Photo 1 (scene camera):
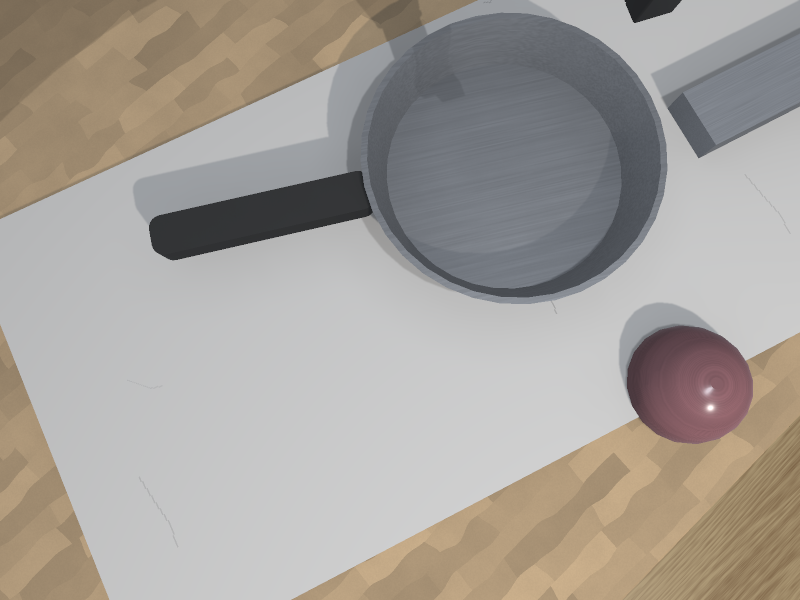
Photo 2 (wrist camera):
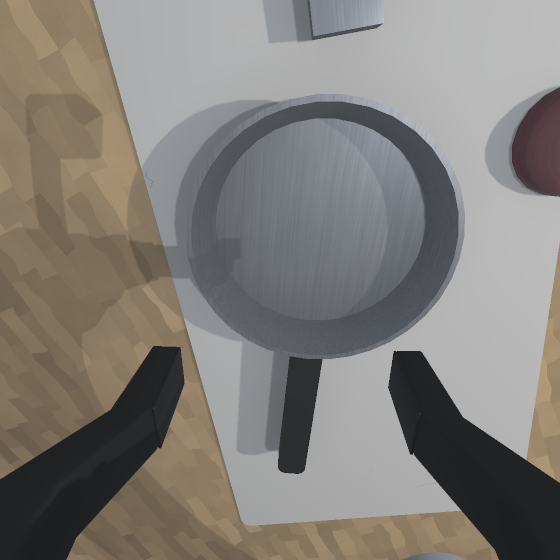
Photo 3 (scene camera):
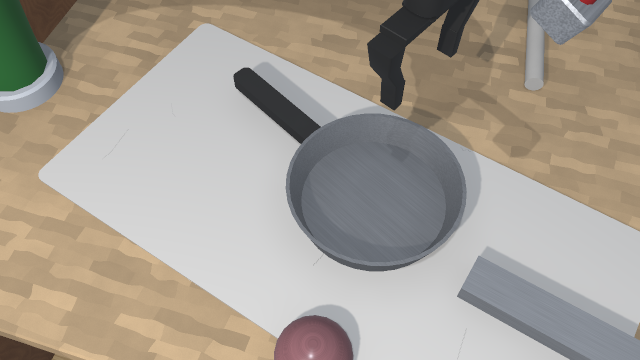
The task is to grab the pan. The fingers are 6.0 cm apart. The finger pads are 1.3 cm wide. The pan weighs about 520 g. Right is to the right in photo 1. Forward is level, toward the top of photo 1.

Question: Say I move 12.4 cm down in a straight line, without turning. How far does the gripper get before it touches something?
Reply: All the way
